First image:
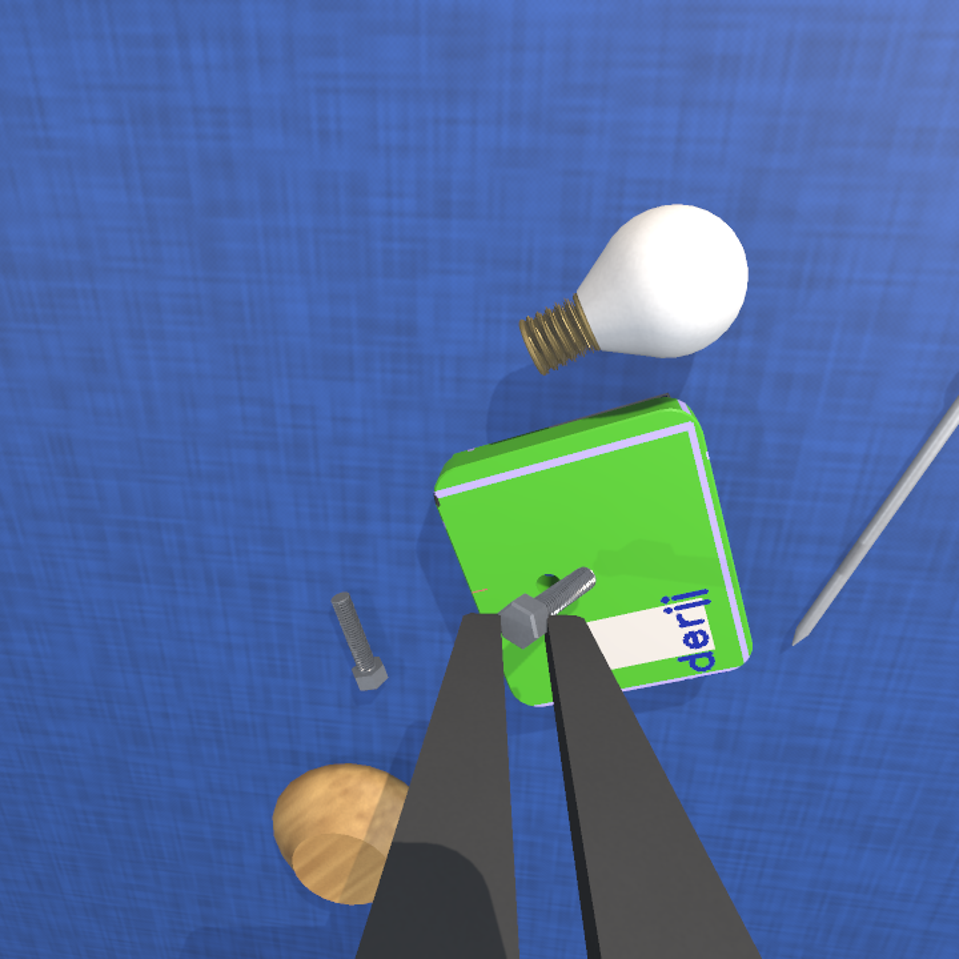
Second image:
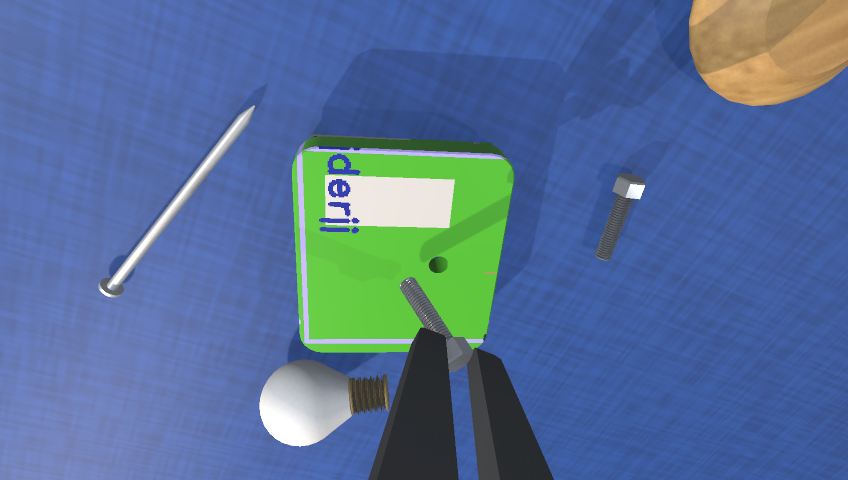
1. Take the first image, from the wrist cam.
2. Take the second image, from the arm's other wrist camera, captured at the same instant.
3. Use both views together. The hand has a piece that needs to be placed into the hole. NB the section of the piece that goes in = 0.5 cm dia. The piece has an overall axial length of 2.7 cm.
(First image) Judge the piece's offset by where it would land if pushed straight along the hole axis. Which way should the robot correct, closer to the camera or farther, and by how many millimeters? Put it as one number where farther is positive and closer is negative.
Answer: +5 mm

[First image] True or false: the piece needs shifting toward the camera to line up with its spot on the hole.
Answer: False

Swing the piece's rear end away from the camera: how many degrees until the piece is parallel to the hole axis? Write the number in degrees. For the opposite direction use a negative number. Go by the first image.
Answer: 10

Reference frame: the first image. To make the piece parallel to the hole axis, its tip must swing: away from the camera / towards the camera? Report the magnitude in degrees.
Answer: 10° towards

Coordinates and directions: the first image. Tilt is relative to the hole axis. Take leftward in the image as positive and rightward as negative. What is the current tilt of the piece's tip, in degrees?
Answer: -29°
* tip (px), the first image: (585, 577)
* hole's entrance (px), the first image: (548, 584)
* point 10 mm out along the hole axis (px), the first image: (547, 611)
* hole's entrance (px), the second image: (438, 264)
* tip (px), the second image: (407, 283)
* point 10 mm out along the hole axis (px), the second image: (443, 285)
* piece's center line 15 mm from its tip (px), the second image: (434, 326)
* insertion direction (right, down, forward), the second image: [-0.10, -0.49, 0.87]
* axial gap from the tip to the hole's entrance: 5 mm
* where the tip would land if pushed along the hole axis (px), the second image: (405, 272)
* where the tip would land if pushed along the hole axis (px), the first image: (585, 565)

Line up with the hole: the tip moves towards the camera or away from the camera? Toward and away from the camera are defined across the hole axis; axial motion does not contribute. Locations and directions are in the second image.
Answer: towards

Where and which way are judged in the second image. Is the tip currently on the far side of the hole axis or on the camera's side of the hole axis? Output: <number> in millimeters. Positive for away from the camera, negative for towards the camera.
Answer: 1

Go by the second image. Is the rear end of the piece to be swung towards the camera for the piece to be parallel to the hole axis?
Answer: yes

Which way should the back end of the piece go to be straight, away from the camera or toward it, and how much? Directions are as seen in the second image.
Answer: Toward the camera, 23 degrees.
